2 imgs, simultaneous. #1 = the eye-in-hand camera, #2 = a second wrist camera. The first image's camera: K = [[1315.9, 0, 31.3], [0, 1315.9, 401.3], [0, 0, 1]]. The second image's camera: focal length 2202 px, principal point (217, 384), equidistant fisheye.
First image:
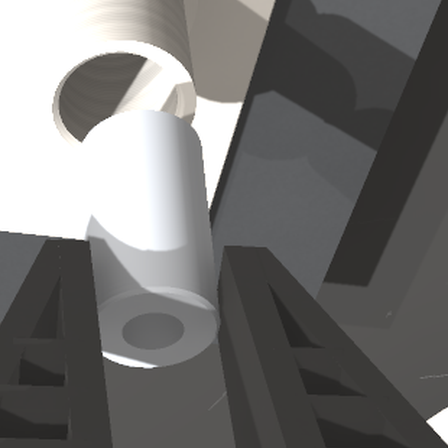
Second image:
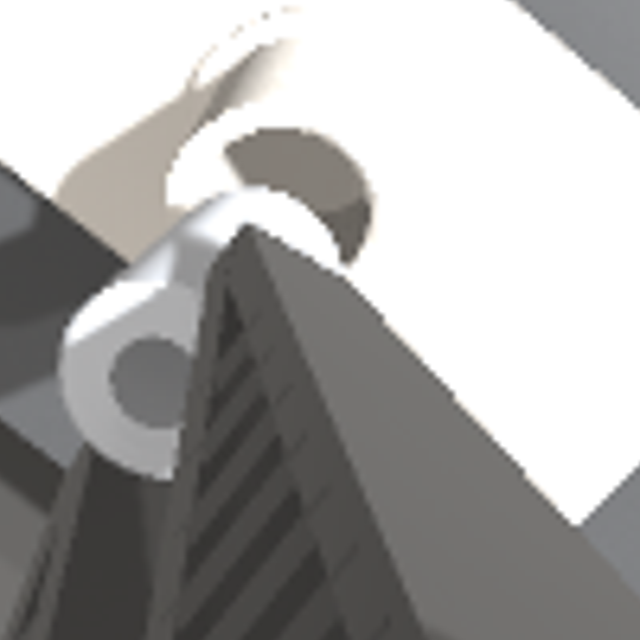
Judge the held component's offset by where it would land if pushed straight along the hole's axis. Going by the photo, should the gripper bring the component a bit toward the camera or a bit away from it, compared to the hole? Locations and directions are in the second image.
A bit toward the camera, 2 mm.
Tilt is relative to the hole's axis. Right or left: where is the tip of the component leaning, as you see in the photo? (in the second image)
right
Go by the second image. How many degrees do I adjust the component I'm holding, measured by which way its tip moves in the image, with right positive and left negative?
-8°
